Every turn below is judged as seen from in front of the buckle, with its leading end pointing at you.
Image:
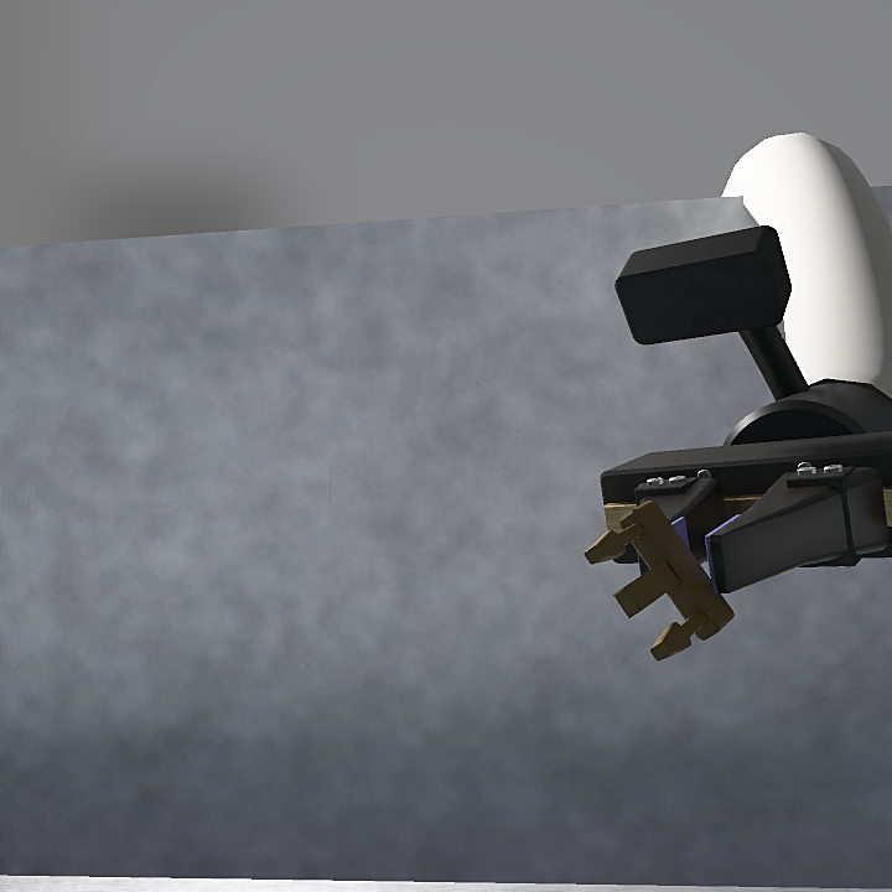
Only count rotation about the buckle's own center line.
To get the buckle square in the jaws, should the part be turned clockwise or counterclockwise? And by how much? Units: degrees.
clockwise, 30 deg
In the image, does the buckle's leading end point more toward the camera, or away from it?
toward
